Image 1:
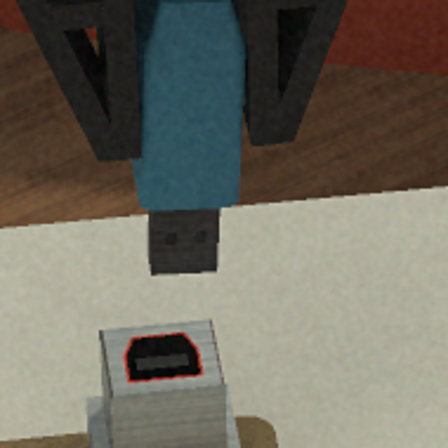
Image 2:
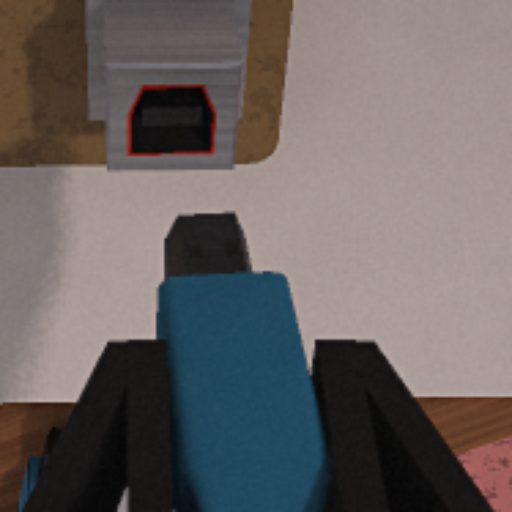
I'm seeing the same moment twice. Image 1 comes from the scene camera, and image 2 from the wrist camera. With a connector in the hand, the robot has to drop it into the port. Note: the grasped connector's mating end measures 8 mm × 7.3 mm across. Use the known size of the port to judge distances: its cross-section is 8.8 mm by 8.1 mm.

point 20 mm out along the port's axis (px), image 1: (156,231)
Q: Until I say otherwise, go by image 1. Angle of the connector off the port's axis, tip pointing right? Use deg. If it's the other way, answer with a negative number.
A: -3
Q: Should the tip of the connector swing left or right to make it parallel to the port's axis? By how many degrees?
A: right, 3°
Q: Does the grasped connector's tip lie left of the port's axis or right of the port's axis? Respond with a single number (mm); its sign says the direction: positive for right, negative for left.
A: 2.7
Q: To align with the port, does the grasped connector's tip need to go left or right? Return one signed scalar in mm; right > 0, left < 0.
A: -2.7
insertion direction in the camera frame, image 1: [-0.05, 0.77, 0.63]
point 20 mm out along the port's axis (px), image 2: (180,241)
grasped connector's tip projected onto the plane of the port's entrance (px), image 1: (184,365)
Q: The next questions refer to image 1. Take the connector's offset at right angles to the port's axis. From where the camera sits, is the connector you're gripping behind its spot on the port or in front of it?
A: In front
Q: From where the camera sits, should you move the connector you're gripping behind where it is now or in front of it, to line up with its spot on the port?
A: Behind
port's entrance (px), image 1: (161,357)
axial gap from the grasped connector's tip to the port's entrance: 17.5 mm
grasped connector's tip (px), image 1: (180,256)
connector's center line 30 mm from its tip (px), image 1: (188,55)
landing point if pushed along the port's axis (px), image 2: (195,137)
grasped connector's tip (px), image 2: (204,241)
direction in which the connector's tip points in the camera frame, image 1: [-0.10, 0.78, 0.62]
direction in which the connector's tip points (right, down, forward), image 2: [-0.07, -0.76, 0.65]
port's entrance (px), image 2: (172,120)
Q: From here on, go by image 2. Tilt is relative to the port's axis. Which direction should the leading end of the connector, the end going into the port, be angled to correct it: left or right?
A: right
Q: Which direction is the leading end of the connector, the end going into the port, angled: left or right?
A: left
